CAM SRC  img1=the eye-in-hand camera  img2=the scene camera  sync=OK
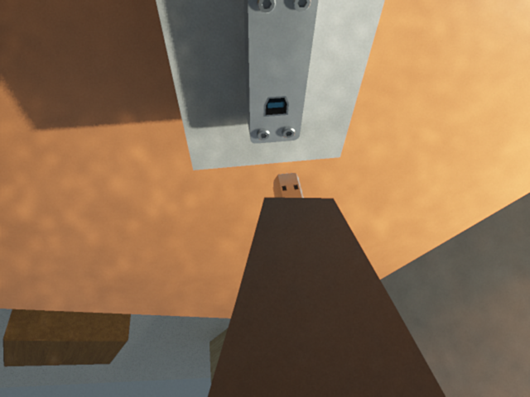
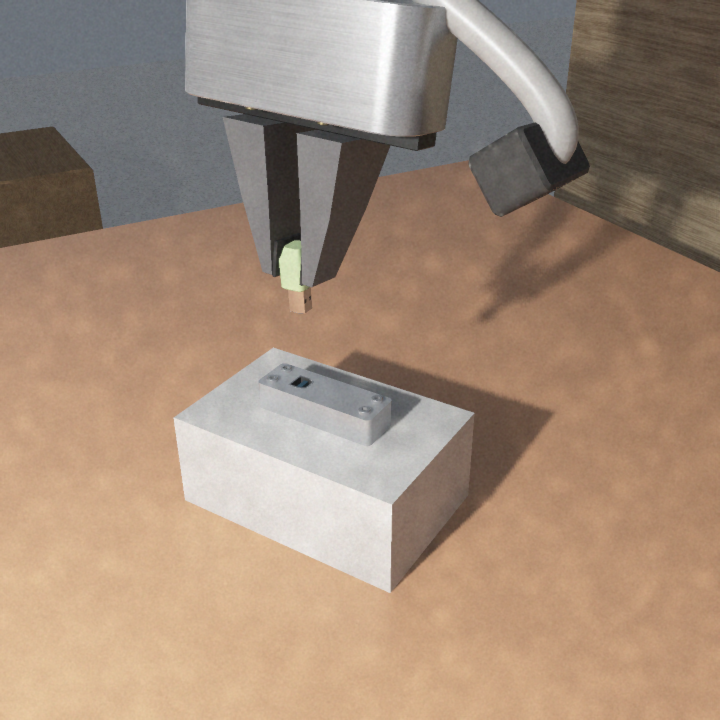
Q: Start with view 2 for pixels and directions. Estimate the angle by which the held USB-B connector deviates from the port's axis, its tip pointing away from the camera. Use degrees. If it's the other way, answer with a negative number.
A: -2
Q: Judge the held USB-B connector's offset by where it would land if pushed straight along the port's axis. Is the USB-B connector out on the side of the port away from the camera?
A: Yes
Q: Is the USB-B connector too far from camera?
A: Yes
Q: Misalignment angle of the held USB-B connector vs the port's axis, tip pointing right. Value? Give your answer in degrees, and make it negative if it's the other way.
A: 2
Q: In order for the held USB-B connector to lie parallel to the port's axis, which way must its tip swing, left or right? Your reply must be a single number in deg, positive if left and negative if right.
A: 2
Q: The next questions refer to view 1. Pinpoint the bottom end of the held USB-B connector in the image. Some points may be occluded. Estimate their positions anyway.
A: (285, 180)
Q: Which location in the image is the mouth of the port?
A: (276, 106)
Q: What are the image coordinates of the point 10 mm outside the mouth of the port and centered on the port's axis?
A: (280, 123)
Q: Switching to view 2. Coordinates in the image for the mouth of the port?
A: (302, 382)
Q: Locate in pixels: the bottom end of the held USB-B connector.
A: (301, 309)
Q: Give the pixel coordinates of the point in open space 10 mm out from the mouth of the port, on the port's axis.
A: (301, 364)
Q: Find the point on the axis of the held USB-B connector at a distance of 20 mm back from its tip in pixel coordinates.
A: (298, 267)
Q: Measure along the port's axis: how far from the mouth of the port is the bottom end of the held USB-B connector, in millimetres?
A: 36.4 mm
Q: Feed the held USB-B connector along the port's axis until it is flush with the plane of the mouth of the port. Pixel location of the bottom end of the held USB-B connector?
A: (305, 379)
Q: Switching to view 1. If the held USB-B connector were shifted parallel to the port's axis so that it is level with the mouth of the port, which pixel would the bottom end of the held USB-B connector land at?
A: (268, 107)
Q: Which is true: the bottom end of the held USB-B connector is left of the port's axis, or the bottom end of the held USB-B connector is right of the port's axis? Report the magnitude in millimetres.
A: 2.9 mm left
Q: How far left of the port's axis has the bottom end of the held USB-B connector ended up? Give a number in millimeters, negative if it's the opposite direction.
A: 2.9
